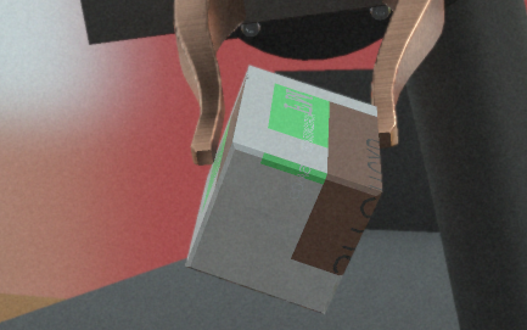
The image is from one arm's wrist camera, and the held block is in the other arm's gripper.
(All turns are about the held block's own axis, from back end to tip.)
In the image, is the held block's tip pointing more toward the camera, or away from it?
toward

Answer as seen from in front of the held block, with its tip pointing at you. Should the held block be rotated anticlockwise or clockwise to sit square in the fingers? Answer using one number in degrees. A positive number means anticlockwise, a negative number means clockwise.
27
